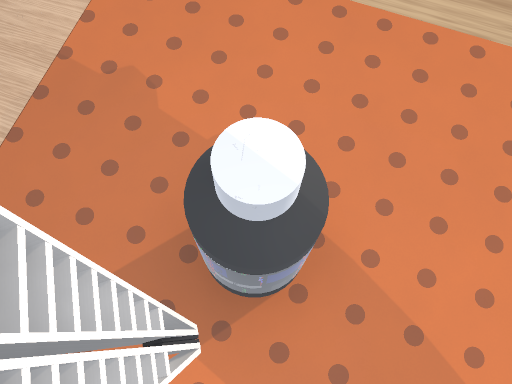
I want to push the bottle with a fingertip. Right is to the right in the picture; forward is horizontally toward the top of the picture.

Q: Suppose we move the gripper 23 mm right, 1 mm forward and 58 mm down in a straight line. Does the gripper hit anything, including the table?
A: No
